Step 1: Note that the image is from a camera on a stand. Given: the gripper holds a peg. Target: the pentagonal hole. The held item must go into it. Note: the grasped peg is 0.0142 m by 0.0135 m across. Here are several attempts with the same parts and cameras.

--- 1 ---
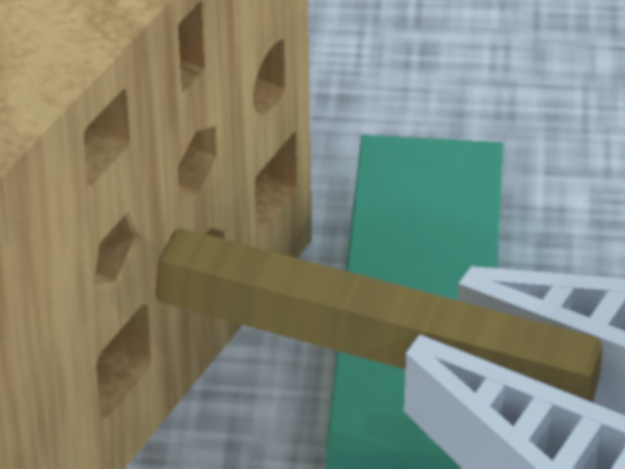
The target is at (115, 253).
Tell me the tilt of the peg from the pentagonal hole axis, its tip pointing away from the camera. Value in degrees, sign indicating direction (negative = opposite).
-6.9

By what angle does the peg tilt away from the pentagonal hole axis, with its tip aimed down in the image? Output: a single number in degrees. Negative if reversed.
7.1
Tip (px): (166, 264)
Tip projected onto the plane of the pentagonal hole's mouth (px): (114, 243)

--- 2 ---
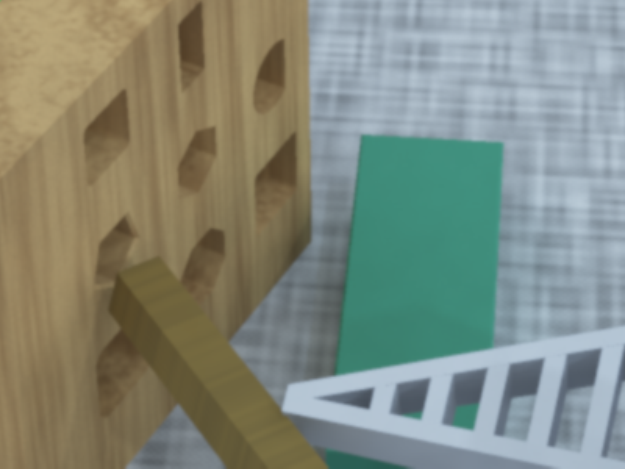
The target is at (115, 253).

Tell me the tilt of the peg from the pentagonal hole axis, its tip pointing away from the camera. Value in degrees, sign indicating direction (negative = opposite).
22.9

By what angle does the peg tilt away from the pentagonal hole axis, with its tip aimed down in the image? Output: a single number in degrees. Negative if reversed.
-21.0
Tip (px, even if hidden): (138, 285)
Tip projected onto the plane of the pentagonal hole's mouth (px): (115, 275)

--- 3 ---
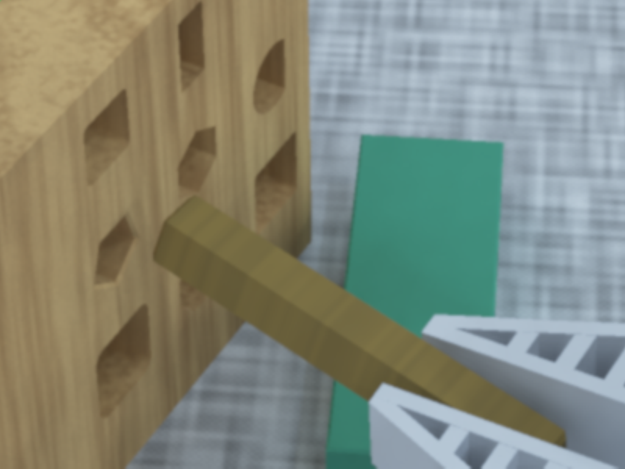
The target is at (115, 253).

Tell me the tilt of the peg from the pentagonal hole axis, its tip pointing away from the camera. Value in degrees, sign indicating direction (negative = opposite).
-3.7

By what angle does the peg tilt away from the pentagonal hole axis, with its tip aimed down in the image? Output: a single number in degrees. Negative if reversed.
-10.2
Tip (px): (173, 227)
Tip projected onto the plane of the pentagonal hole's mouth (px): (112, 202)

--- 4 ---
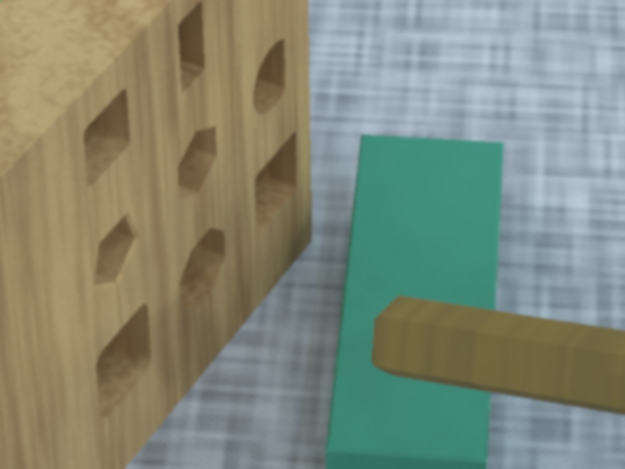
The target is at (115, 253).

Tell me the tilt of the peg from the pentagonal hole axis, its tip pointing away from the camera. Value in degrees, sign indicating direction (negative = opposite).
5.0

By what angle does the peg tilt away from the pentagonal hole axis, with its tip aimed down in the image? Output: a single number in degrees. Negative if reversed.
11.9
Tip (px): (385, 336)
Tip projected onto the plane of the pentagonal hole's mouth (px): (106, 222)

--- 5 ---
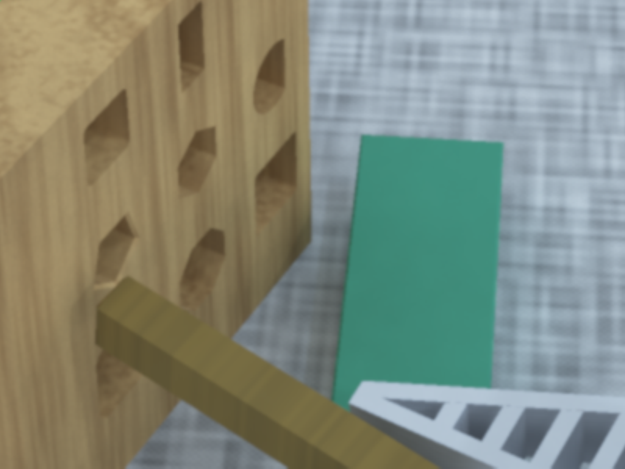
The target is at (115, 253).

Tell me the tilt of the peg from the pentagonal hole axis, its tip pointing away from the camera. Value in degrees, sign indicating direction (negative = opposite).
5.7

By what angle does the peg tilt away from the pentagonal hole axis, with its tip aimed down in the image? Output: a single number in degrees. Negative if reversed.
-7.8
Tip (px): (114, 308)
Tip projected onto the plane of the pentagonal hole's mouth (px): (82, 294)

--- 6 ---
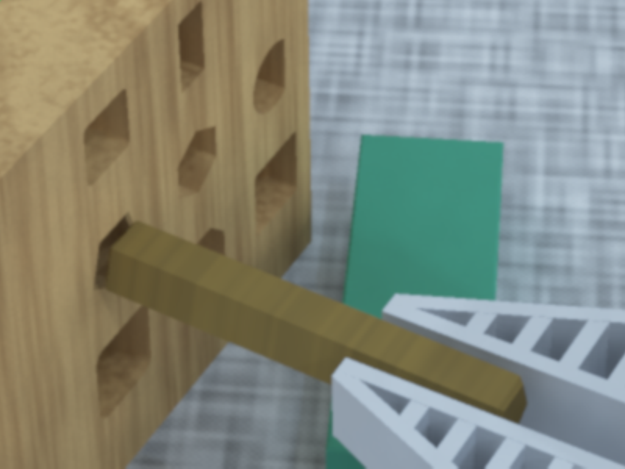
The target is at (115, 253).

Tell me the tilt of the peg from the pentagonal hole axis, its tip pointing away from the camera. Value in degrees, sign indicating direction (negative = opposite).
0.0

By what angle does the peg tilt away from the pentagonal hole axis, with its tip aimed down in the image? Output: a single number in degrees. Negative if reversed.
0.0
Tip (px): (121, 256)
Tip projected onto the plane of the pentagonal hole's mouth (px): (115, 253)

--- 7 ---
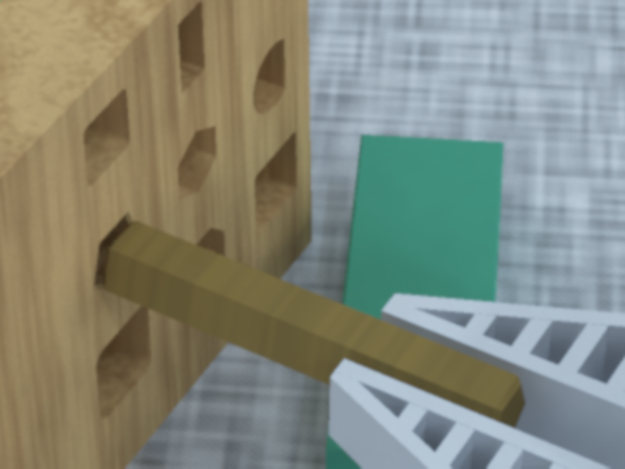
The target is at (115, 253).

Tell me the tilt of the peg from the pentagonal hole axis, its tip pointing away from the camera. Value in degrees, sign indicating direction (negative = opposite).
0.0

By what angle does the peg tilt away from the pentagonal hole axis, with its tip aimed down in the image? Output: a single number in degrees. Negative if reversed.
0.0
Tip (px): (119, 256)
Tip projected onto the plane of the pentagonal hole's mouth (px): (115, 254)
